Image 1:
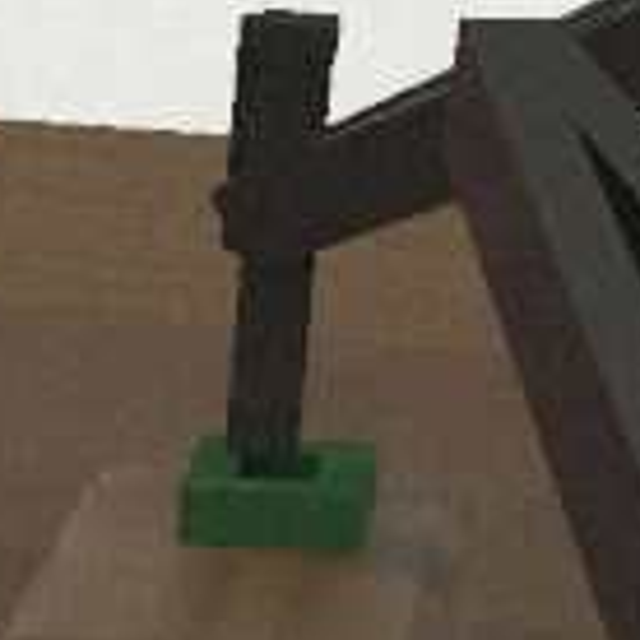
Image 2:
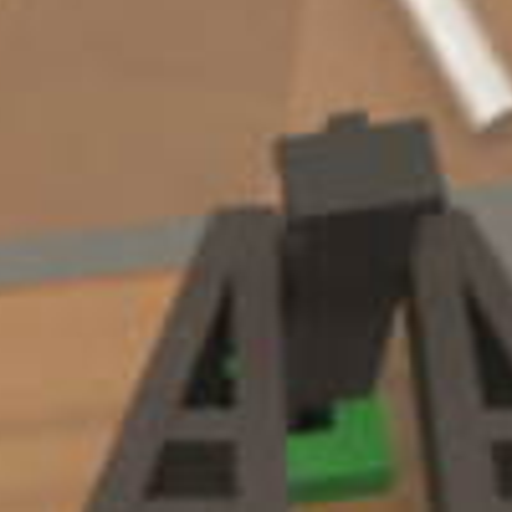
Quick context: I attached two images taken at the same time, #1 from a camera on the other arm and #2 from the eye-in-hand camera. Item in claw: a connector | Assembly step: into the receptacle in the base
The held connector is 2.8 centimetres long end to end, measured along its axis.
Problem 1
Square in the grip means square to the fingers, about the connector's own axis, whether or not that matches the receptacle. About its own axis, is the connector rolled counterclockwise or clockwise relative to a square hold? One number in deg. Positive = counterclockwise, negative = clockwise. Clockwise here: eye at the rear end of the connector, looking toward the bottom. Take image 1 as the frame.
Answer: 10.4
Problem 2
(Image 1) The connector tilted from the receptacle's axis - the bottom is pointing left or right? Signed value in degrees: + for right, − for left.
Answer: -4.9
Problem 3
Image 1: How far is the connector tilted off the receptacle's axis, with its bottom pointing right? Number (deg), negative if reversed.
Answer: -4.9
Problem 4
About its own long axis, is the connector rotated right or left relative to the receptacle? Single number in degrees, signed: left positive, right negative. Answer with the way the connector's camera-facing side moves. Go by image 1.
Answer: -2.7
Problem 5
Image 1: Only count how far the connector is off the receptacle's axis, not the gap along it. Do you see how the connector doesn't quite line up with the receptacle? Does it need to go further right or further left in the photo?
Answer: It needs to go further right.
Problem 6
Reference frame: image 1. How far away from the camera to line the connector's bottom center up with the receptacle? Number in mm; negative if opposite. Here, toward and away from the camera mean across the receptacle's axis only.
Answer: -3.0
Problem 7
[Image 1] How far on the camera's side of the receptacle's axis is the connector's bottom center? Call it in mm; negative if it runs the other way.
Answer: -3.0
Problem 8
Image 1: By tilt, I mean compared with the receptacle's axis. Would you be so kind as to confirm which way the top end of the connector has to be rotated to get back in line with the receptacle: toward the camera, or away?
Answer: Toward
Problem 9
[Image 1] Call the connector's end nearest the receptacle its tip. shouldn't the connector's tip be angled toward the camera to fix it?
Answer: no
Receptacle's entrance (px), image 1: (279, 464)
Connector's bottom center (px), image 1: (262, 446)
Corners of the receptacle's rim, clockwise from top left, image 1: (246, 448), (324, 452), (314, 481), (234, 477)
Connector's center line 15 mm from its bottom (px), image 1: (282, 217)
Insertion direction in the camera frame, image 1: [0.02, 0.99, 0.11]
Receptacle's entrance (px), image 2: (273, 403)
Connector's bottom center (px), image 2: (315, 375)
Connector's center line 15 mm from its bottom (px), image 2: (338, 272)
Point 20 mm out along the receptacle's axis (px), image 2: (281, 240)
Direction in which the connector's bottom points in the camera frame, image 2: [-0.05, 0.49, 0.87]
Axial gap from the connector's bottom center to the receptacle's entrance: 0.4 mm
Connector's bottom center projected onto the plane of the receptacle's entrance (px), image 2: (314, 378)
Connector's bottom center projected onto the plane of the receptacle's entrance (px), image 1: (262, 452)
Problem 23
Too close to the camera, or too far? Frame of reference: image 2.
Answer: Too far.
